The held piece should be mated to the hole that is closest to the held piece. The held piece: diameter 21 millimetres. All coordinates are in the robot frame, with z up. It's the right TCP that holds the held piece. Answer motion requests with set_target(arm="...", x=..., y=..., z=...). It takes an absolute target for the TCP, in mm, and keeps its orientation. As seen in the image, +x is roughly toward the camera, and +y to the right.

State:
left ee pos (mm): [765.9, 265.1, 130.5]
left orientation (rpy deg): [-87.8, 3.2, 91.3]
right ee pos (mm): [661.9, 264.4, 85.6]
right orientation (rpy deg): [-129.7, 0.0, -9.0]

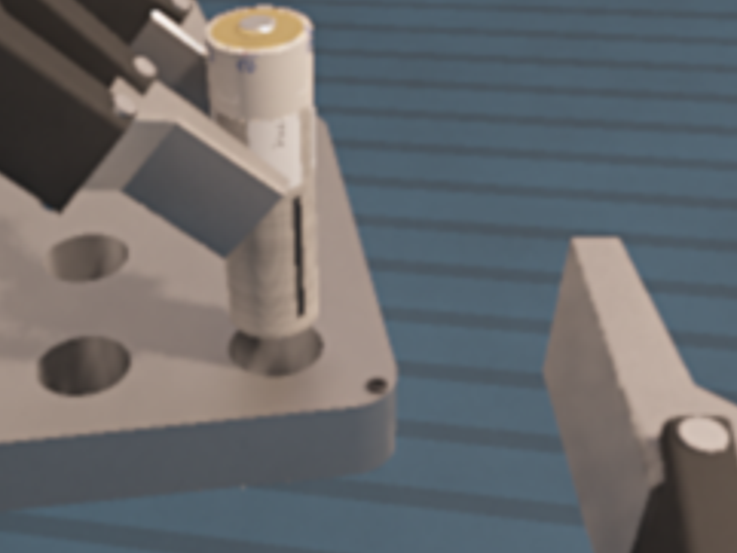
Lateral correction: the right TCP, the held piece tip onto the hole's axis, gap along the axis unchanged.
set_target(arm="right", x=662.0, y=264.5, z=85.6)
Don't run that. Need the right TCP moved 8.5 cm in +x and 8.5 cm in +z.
set_target(arm="right", x=746.9, y=264.4, z=170.6)
